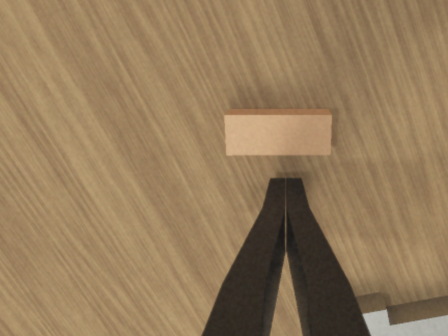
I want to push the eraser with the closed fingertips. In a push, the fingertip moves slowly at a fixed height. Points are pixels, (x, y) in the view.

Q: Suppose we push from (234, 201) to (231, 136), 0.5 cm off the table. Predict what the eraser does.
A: It slides, and turns clockwise by about 30° (seen from above).
